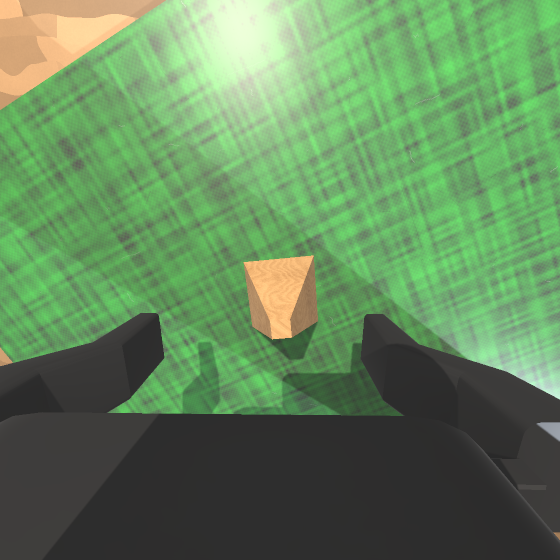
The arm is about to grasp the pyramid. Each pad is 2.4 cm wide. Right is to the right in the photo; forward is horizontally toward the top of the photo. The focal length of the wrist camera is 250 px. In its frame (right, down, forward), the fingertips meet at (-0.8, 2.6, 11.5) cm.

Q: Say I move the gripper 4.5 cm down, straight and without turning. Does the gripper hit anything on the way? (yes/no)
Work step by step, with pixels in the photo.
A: Path of the gripper's tip: (261, 337) to (267, 303)
Height above the table: 5.5 cm to 0.9 cm
Nothing is in the way.
Answer: no
